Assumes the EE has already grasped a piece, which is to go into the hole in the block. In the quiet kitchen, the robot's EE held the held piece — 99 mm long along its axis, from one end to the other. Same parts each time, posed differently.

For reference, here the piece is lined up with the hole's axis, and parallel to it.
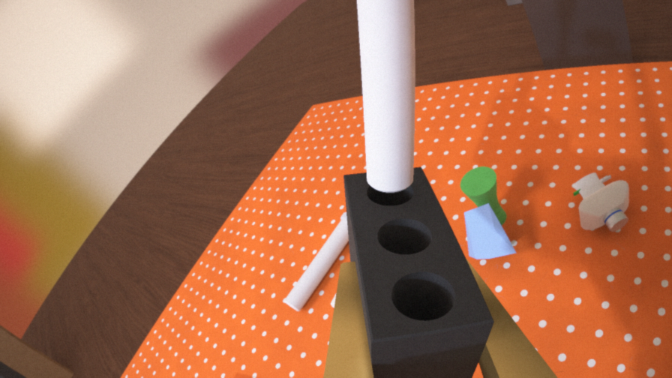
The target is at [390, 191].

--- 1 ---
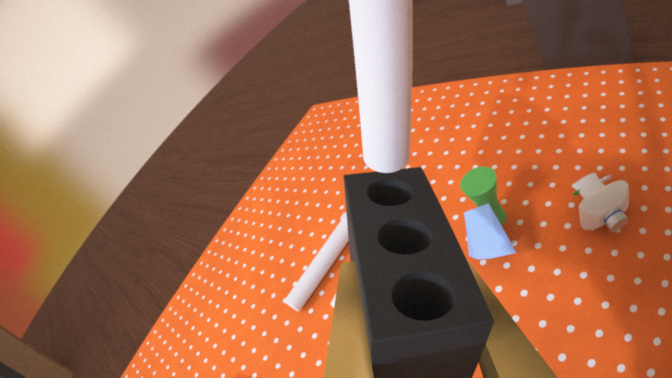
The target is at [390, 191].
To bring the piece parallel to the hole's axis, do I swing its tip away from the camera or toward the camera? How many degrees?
Toward, 16°

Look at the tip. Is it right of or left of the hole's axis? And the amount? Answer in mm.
Left, 1 mm
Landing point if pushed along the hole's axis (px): [386, 184]
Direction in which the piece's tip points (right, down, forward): [0.11, 0.64, 0.76]

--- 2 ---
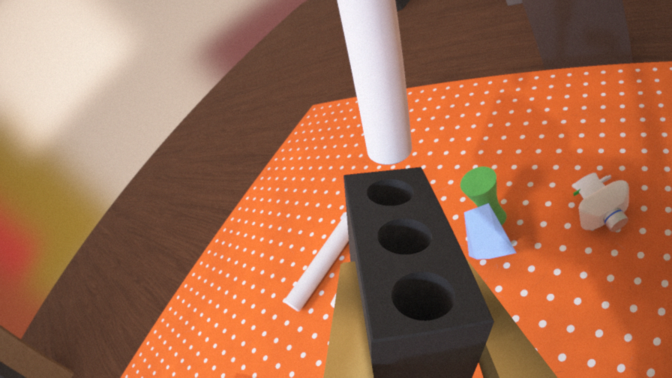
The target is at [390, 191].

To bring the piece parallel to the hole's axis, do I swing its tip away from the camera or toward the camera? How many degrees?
Toward, 11°

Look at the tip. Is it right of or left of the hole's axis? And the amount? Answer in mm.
0 mm
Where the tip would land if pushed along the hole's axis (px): [390, 177]
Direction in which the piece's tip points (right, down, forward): [0.20, 0.71, 0.68]

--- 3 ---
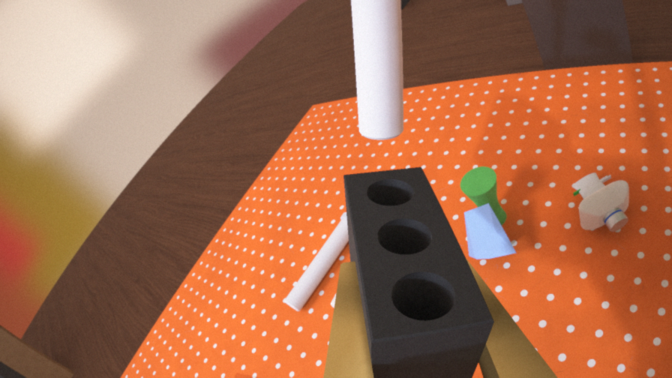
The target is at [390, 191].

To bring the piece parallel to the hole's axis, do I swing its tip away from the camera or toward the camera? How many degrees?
Away, 3°

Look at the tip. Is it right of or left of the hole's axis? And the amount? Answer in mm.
Left, 3 mm
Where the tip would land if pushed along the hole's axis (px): [382, 170]
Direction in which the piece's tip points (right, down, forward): [0.08, 0.86, 0.50]

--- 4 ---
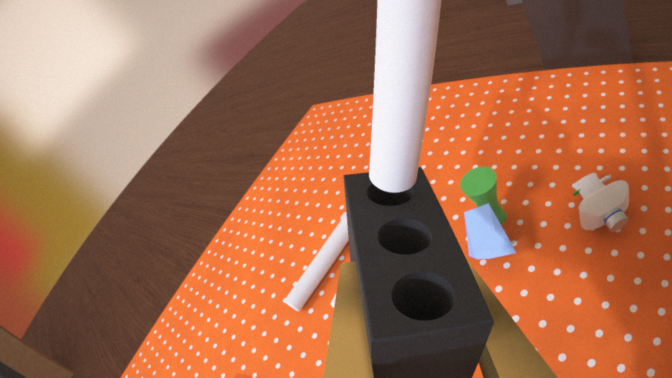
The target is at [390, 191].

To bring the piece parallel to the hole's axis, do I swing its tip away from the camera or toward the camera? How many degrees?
Toward, 9°

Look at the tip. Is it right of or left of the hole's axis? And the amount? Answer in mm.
Right, 1 mm
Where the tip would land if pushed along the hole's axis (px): [392, 194]
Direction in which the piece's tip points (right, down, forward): [0.01, 0.73, 0.68]

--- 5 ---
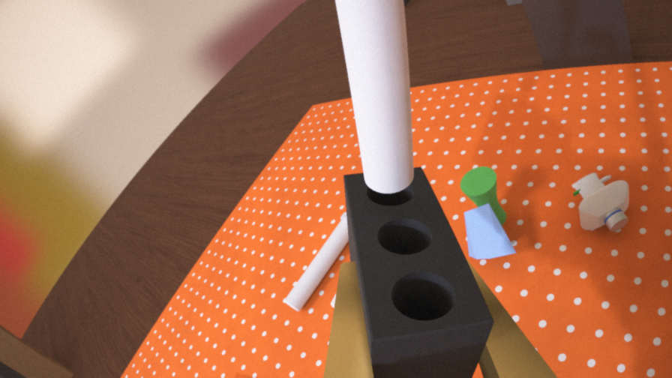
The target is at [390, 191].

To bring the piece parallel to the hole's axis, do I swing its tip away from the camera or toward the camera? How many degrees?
Toward, 11°

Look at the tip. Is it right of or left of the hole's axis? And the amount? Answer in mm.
0 mm
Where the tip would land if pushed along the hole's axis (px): [389, 201]
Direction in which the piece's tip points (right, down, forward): [0.16, 0.70, 0.69]

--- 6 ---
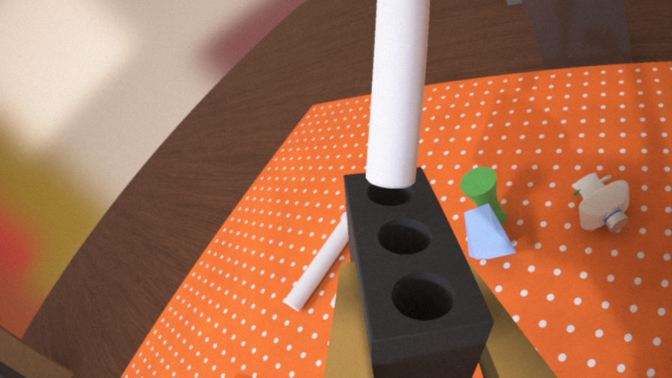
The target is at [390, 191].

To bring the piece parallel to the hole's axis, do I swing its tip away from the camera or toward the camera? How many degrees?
Away, 16°

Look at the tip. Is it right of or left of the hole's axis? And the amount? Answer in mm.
0 mm
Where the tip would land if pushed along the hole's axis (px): [390, 203]
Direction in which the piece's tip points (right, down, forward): [-0.05, 0.95, 0.31]

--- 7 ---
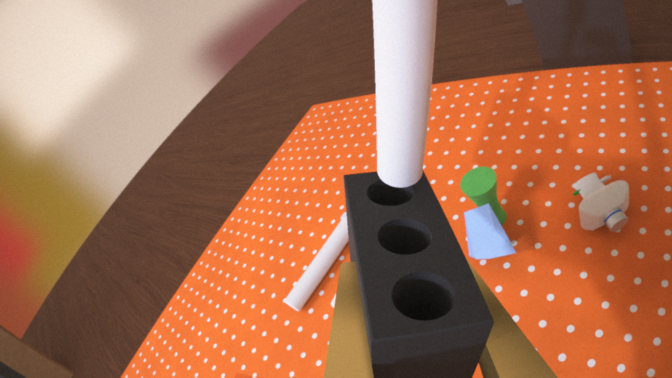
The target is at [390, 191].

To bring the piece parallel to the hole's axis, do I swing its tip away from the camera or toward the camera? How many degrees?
Toward, 16°

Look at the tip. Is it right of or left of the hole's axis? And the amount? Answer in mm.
Right, 3 mm
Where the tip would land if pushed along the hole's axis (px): [399, 184]
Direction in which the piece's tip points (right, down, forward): [0.09, 0.64, 0.77]
